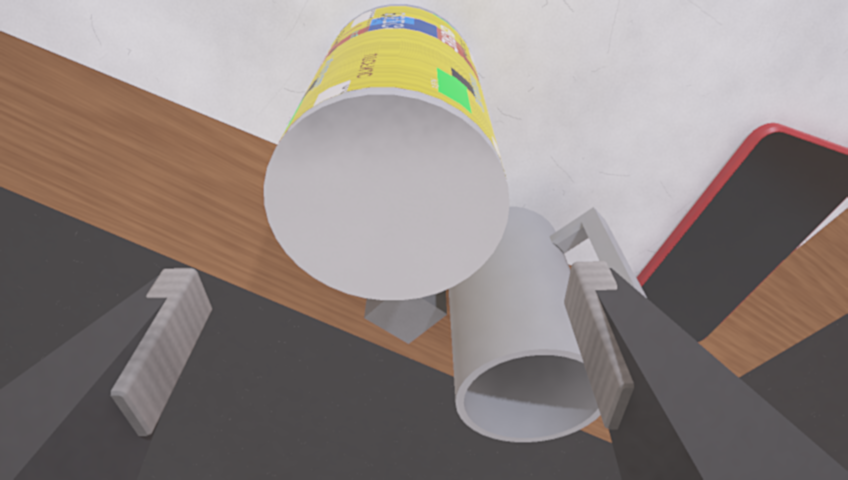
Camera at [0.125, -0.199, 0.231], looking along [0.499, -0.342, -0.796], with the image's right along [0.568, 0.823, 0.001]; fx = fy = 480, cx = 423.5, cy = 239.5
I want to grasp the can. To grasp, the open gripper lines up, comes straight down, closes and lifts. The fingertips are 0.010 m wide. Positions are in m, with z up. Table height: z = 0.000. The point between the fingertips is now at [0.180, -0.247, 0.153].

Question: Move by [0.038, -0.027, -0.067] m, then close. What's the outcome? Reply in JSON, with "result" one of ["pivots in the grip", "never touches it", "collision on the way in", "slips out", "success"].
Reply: {"result": "slips out"}

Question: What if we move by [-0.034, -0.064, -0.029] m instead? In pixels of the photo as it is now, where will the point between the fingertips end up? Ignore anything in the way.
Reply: [136, 237]
